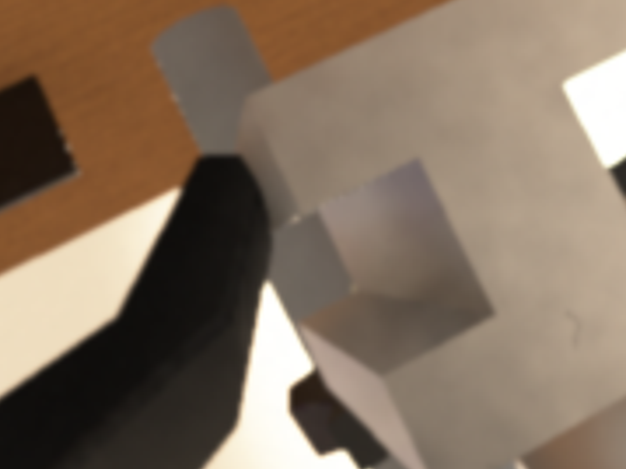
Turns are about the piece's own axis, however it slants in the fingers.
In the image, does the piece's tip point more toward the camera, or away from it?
Away

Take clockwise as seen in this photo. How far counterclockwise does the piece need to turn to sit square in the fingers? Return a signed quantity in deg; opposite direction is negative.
-27
